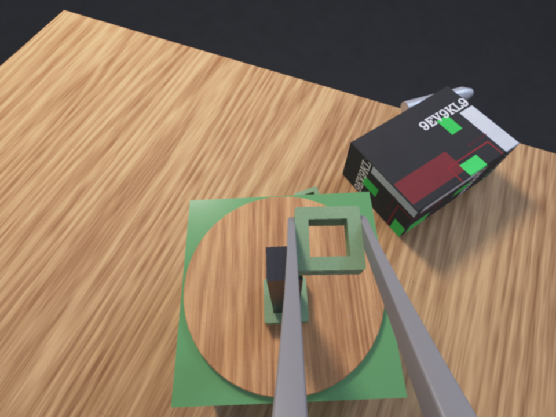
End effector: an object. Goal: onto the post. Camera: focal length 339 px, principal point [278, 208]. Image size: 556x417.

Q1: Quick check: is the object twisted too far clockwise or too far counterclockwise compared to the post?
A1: clockwise

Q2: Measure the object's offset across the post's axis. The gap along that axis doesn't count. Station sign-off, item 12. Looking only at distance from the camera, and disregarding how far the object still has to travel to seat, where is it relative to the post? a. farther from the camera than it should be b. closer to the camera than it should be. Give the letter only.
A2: a

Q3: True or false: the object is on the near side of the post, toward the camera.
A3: False

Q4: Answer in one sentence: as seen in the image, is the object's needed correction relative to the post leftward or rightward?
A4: Its needed correction is leftward.
